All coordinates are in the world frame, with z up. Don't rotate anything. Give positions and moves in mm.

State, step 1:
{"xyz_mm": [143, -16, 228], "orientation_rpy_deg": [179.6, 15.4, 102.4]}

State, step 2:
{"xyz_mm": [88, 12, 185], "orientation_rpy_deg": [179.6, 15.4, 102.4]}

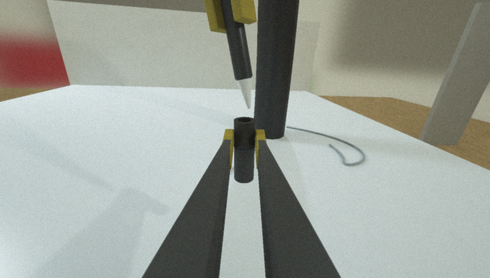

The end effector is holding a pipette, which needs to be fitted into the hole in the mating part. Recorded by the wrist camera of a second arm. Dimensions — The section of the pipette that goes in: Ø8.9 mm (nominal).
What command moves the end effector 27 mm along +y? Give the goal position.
[88, 39, 185]

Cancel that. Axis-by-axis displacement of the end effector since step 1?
[-55, 28, -43]
